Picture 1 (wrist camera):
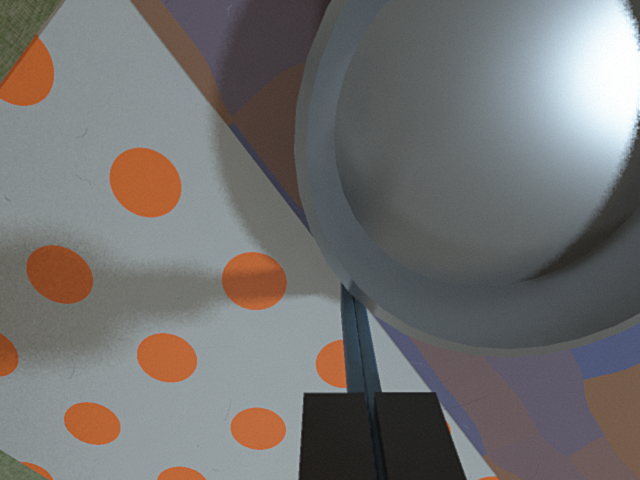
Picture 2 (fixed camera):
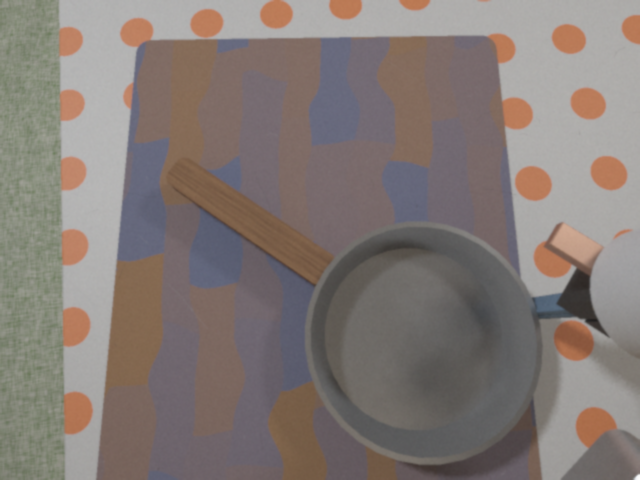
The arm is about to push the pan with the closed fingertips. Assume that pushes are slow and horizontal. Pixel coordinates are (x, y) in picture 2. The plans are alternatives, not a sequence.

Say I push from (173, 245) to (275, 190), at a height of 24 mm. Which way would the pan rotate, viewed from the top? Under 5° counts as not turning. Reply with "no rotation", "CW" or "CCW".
CW

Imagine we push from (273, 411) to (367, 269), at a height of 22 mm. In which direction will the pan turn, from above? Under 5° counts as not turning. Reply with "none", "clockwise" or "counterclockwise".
clockwise

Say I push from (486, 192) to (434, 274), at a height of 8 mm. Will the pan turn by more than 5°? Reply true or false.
false

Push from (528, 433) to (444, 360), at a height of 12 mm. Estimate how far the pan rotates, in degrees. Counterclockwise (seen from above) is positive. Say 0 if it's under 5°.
0

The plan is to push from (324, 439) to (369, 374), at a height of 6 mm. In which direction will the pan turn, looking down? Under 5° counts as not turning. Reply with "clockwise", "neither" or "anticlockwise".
neither

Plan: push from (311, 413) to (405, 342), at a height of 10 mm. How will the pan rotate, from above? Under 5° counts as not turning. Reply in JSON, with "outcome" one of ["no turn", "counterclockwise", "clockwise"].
{"outcome": "counterclockwise"}

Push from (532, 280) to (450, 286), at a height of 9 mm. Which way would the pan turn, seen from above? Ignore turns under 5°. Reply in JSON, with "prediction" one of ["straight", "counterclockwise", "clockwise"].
{"prediction": "counterclockwise"}

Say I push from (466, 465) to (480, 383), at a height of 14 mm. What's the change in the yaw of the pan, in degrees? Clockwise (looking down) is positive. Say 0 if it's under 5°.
-21

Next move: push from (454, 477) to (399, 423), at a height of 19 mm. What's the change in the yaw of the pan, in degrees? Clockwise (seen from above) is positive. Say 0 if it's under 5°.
13

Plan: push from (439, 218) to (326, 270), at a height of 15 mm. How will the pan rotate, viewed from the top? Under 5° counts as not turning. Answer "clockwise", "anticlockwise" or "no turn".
anticlockwise
